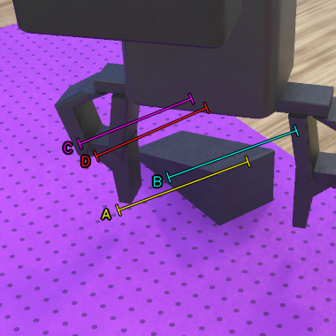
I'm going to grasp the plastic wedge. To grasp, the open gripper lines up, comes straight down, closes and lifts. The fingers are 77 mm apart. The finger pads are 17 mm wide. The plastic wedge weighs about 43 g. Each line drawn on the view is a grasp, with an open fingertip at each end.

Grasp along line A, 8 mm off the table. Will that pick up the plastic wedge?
Yes.
